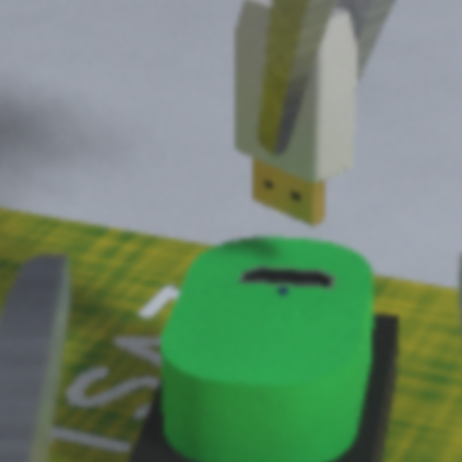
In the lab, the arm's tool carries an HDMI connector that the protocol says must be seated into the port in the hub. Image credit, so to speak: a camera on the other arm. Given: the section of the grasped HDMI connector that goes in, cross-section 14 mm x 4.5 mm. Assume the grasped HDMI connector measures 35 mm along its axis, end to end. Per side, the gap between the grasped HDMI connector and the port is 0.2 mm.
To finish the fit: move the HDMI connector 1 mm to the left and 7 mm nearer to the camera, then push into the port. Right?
Not yet. Twist the HDMI connector 36 degrees anticlockwise, as seen from its rear end. Then make that move, and slide it straight in.
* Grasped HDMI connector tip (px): (291, 210)
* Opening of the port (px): (288, 277)
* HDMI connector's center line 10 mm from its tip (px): (292, 153)
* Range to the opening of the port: 28.9 cm
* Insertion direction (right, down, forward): [0.02, 0.85, 0.52]
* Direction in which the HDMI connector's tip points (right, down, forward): [-0.01, 0.86, 0.51]
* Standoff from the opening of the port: 9 mm
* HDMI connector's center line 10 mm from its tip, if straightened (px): (291, 154)
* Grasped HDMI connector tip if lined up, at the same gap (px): (287, 228)
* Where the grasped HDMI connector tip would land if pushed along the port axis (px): (291, 257)
